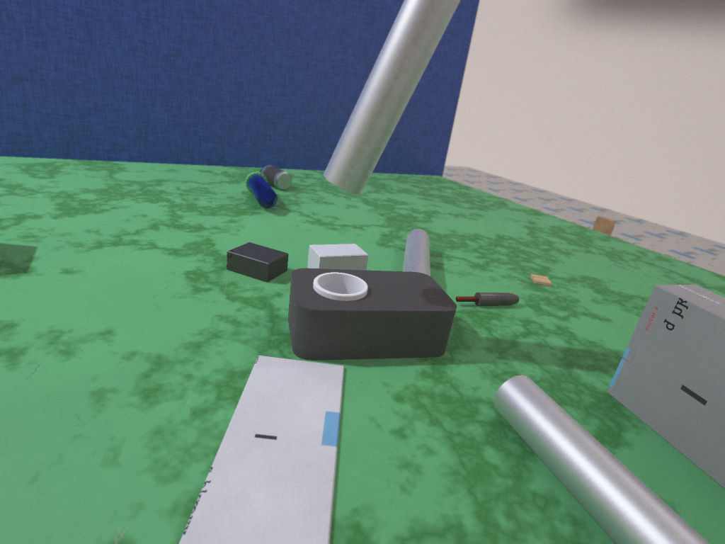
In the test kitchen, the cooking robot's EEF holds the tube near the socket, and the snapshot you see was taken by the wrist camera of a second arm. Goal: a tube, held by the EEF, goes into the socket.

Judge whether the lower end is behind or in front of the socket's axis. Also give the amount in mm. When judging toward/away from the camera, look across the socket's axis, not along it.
Behind, 3.1 mm
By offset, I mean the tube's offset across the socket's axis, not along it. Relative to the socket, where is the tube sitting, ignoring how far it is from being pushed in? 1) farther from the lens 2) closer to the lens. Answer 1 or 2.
1
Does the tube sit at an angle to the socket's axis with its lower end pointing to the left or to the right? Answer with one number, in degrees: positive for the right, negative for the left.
-19
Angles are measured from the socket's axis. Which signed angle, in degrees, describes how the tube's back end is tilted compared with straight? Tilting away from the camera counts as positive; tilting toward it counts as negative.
-2°
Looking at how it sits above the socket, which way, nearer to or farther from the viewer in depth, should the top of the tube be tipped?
Away from the viewer
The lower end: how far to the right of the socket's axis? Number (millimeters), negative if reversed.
-5.9
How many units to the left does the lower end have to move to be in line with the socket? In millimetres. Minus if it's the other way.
-5.9
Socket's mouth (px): x=341, y=283
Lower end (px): x=342, y=183
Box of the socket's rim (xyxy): [317, 273, 364, 294]
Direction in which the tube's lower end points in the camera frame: [-0.45, 0.81, 0.38]
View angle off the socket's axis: 65°
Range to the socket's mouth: 23.8 cm
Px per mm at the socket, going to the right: 1.8
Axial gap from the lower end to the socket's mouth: 55.8 mm
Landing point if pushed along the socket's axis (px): x=331, y=279
